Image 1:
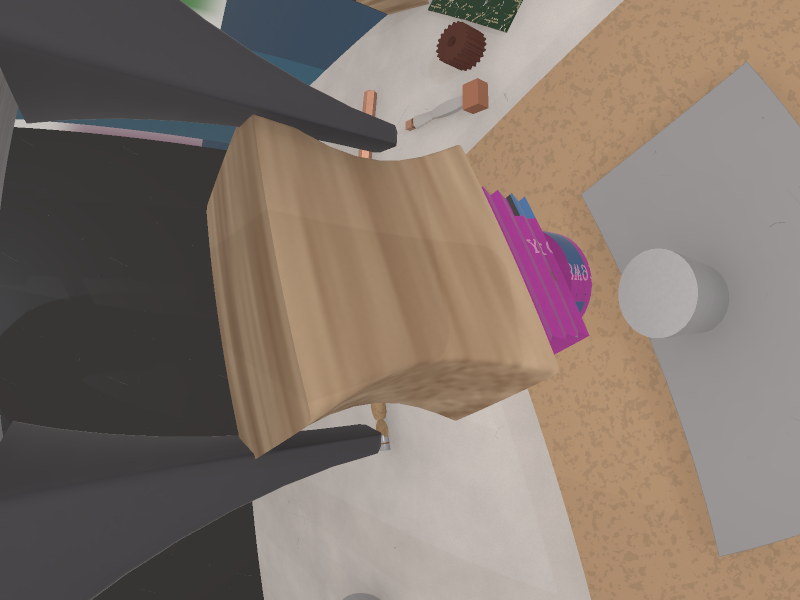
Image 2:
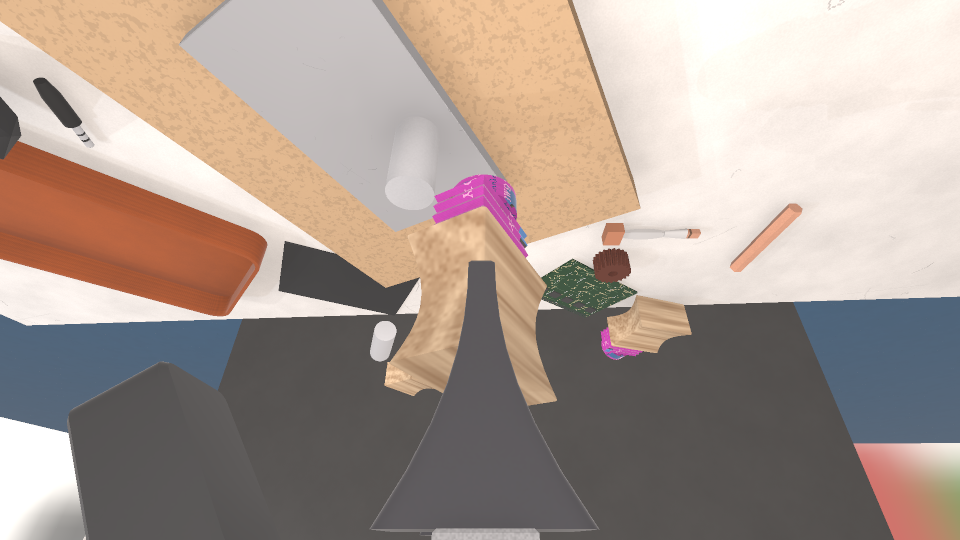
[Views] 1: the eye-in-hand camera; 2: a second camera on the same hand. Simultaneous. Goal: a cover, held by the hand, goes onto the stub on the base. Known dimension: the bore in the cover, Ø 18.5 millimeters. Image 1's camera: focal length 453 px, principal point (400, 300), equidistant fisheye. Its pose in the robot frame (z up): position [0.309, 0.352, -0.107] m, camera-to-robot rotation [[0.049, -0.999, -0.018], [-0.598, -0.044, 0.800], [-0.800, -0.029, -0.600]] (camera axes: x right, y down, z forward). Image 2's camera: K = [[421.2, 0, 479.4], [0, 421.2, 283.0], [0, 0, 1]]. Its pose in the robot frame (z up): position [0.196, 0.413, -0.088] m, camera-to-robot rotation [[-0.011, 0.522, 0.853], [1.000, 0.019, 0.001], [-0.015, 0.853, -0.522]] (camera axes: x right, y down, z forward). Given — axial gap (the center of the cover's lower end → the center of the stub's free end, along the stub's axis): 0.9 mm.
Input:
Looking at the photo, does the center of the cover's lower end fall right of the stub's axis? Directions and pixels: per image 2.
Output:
yes
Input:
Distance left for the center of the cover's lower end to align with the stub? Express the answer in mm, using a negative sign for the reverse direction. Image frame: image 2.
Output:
+27.3
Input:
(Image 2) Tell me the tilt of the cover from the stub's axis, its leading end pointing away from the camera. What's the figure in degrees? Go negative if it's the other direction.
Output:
+2
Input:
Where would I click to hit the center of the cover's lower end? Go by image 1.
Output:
(548, 284)
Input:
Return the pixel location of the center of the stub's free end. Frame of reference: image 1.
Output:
(656, 293)
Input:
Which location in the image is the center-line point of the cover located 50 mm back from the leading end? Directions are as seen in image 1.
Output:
(367, 281)
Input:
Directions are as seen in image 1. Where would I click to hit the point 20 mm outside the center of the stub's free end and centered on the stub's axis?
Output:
(615, 288)
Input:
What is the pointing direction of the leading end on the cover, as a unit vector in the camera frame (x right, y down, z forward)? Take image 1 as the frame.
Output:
[0.80, -0.01, 0.60]
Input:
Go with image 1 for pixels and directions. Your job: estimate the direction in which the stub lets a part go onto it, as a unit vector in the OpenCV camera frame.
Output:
[0.80, 0.03, 0.60]
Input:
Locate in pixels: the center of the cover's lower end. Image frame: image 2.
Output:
(483, 199)
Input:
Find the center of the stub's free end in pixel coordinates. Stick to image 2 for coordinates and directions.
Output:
(409, 193)
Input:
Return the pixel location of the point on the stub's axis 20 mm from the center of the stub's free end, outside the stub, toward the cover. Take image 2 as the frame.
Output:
(404, 236)
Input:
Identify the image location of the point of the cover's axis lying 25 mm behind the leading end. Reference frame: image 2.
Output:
(482, 252)
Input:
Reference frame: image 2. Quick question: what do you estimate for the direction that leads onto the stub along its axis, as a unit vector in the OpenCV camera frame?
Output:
[0.02, -0.85, 0.52]
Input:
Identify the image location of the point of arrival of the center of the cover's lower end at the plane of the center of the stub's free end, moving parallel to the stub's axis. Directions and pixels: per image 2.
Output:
(483, 197)
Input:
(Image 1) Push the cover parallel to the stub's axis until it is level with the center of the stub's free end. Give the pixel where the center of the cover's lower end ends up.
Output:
(550, 284)
